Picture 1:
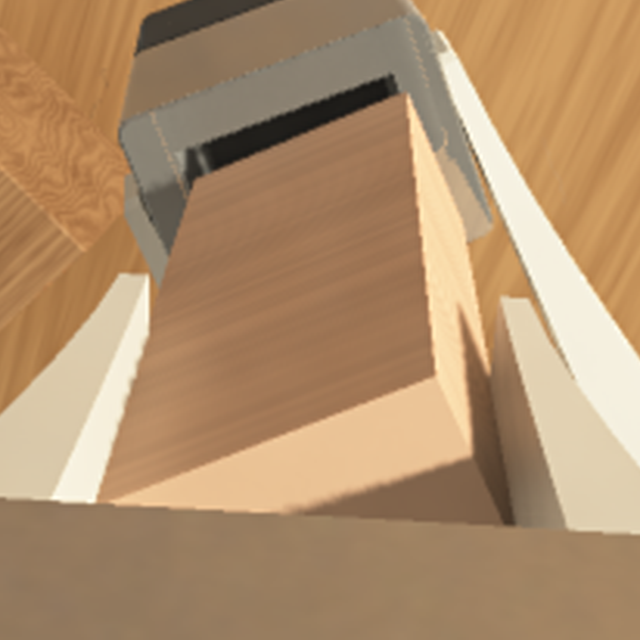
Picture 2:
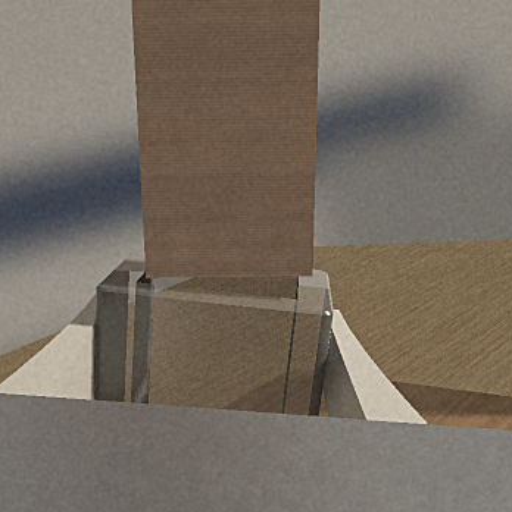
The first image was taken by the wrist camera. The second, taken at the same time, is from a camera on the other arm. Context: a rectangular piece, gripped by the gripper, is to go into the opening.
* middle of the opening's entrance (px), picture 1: [309, 180]
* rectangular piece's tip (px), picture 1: [329, 201]
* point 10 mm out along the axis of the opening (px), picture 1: [315, 207]
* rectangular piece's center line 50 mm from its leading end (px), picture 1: [316, 405]
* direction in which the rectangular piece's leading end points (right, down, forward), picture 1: [0.00, -0.39, 0.92]
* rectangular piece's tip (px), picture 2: [230, 265]
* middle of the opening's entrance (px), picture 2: [221, 278]
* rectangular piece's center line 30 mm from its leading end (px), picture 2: [227, 63]
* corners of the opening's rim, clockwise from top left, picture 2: [155, 259], [298, 274], [298, 299], [135, 282]
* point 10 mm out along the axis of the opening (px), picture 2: [227, 217]
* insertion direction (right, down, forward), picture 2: [-0.08, 0.94, 0.34]
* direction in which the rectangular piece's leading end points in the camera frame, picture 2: [0.01, 0.94, 0.33]
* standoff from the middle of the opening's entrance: 3 mm
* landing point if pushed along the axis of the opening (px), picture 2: [228, 282]
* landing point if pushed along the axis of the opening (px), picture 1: [327, 194]
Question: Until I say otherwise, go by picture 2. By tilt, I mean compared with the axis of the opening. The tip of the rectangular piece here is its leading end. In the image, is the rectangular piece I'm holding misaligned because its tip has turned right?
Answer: Yes
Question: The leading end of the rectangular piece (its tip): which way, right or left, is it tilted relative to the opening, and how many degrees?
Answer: Right, 6°
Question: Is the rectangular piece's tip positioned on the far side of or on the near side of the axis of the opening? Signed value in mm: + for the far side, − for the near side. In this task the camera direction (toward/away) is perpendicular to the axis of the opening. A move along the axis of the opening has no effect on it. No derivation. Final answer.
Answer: -2
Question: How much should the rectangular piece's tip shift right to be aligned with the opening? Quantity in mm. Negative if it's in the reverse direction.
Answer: -1
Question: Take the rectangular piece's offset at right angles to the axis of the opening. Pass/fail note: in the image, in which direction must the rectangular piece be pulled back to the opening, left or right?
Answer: Left
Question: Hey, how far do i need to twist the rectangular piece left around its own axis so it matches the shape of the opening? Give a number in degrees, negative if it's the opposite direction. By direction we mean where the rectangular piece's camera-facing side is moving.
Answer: 4
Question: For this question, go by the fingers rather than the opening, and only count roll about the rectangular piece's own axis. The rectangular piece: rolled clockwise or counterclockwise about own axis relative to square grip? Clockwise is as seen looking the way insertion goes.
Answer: counterclockwise
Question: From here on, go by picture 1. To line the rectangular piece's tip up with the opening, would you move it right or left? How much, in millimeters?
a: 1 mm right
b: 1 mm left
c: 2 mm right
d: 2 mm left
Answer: d
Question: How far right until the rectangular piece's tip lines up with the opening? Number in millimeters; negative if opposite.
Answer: -2
